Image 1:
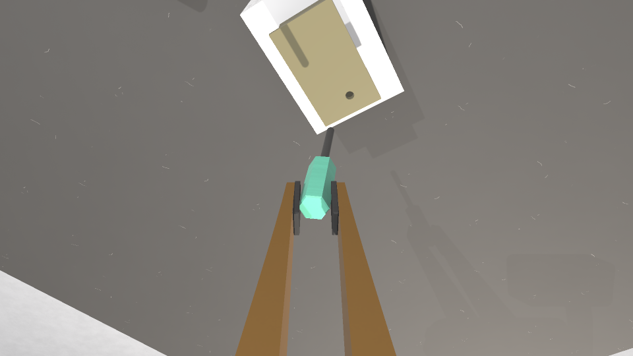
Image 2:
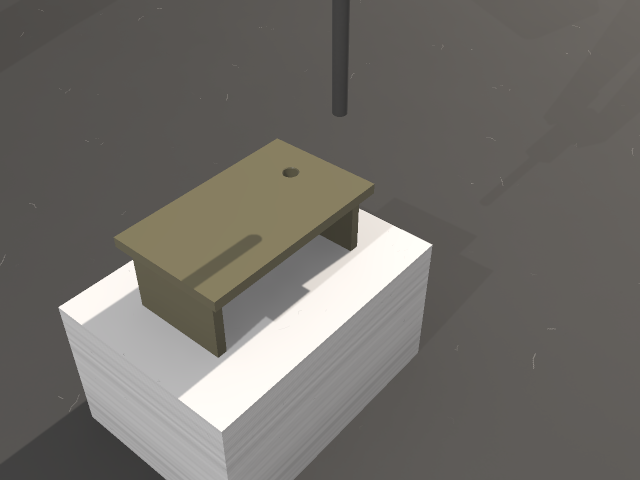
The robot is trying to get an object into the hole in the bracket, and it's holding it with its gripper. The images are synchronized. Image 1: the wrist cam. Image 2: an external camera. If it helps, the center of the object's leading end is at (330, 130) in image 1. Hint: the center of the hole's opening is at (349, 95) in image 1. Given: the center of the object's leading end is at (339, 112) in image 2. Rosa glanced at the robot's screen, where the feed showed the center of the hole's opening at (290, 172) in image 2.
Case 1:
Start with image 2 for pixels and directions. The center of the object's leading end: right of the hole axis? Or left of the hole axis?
Right

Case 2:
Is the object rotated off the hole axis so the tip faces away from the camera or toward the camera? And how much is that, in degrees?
Away, 8°

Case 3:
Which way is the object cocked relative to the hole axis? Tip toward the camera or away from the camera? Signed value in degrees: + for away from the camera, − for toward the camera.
8

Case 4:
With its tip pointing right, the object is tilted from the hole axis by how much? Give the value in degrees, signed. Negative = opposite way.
1

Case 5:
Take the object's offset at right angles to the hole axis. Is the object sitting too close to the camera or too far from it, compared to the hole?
Too close

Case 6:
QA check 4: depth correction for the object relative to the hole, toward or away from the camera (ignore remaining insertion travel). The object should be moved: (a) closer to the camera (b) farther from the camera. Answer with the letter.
b
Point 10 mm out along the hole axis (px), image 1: (351, 102)
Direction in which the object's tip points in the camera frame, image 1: [0.13, -0.52, 0.85]
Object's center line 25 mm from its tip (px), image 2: (340, 26)
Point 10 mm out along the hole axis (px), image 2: (289, 142)
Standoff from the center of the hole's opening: 23.4 mm
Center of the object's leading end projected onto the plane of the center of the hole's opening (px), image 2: (337, 187)
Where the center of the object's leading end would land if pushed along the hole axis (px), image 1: (329, 111)

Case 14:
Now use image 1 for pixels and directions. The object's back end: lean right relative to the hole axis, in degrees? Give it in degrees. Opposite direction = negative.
-7
